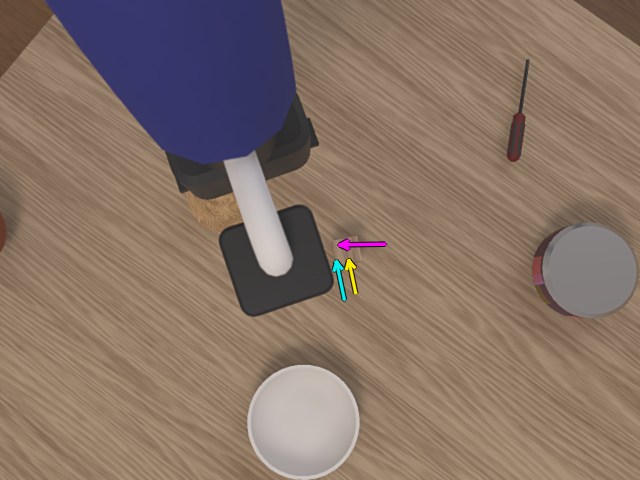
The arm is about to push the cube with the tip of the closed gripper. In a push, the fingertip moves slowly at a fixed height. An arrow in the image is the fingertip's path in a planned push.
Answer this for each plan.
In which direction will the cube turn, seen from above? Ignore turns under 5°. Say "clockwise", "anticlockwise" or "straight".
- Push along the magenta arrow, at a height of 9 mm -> anticlockwise
